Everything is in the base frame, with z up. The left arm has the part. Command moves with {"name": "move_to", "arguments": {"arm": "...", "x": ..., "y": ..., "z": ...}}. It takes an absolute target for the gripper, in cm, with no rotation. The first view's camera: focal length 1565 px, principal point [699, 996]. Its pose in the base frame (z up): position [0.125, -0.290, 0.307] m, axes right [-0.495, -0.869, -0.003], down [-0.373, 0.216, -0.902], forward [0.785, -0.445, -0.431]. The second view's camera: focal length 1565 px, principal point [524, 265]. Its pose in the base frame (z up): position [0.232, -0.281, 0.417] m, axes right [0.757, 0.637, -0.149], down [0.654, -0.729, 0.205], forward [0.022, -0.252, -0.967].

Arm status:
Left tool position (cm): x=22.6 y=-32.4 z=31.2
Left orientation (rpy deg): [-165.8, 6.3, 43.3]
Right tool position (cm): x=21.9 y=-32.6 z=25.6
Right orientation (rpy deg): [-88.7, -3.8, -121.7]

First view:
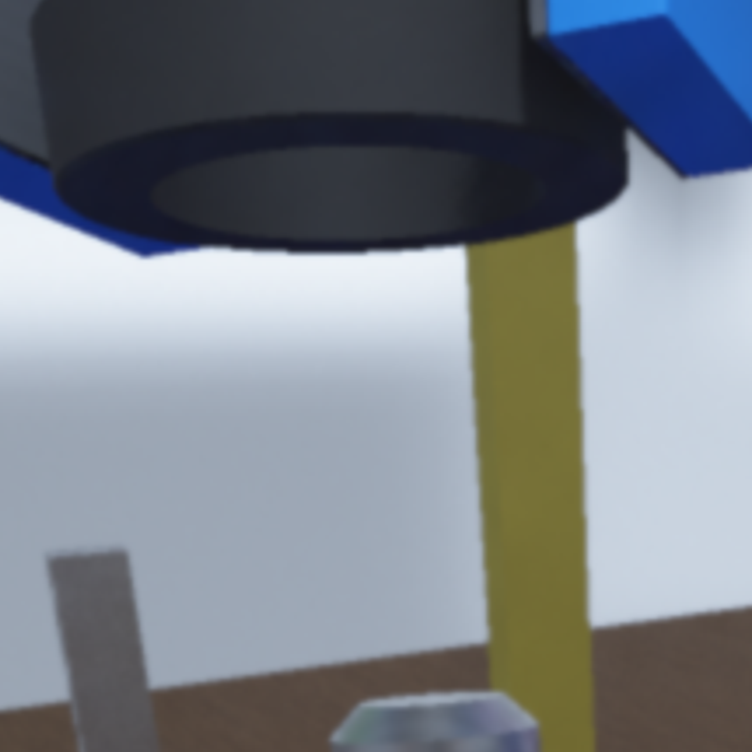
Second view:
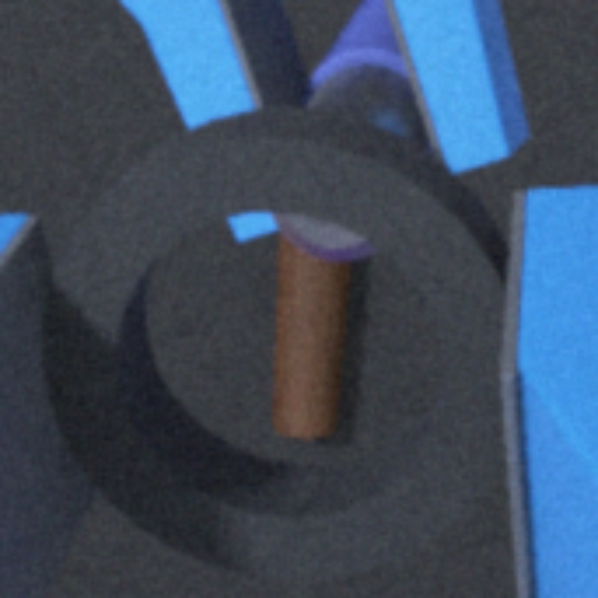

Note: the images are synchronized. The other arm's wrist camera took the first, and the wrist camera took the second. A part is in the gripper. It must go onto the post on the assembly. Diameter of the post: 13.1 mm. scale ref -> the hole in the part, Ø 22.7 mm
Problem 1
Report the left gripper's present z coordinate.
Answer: 31.2
